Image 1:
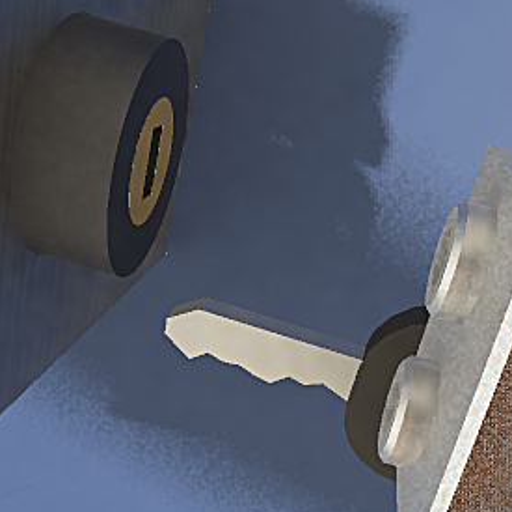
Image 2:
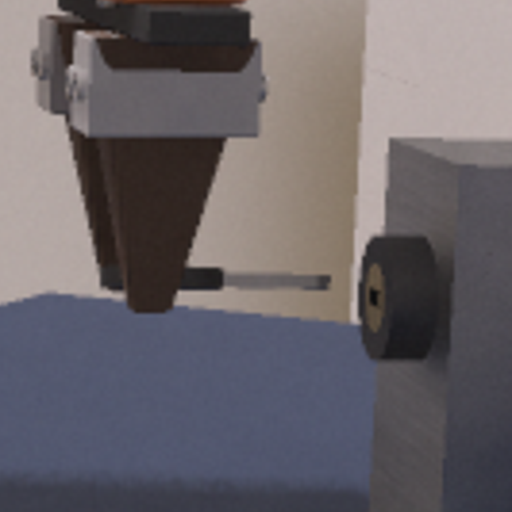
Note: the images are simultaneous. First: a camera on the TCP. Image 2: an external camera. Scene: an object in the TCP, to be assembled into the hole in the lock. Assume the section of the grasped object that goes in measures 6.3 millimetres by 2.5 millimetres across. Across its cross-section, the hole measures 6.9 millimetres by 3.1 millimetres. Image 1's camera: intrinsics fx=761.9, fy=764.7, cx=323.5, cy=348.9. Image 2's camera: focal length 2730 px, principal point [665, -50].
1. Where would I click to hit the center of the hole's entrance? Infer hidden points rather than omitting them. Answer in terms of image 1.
[151, 162]
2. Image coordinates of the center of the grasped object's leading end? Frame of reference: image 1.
[170, 319]
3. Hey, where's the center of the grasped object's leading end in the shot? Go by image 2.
[328, 282]
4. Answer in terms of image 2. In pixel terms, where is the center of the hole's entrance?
[374, 297]
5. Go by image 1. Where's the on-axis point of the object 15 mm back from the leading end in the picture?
[308, 362]
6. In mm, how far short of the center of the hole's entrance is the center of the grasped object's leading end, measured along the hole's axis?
4.6 mm
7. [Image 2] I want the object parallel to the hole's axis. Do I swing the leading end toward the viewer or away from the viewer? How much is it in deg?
away, 1.0 degrees
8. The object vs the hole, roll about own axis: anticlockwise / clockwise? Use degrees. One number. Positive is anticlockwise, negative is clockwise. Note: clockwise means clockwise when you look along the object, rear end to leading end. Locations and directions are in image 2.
+11.1
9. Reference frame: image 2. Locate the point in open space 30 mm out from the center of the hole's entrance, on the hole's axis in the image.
[208, 298]
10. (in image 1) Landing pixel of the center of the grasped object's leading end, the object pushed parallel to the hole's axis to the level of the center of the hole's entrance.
[127, 307]
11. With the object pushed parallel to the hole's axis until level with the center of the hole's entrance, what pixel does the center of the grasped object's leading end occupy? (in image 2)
[353, 282]
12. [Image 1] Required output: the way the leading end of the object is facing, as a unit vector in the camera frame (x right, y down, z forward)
[-0.96, -0.30, 0.00]
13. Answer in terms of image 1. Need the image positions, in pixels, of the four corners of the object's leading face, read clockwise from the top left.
[175, 306], [172, 320], [164, 333], [167, 318]
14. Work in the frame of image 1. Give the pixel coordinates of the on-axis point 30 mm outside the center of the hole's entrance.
[453, 247]
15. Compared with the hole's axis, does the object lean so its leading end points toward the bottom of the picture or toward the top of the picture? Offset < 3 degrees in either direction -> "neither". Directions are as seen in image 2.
neither
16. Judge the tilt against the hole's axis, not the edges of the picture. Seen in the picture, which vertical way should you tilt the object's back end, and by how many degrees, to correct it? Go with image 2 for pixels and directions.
Down, 1.5°
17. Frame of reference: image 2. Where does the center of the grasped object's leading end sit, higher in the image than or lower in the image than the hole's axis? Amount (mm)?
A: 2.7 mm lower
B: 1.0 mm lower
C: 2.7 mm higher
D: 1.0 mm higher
C
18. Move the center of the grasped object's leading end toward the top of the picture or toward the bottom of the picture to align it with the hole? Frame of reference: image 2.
down
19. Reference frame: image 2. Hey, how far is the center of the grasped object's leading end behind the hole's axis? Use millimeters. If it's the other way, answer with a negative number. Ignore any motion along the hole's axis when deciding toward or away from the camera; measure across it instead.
+15.0
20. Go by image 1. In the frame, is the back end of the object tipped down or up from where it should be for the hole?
down
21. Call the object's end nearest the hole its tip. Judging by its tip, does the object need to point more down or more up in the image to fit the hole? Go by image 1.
down
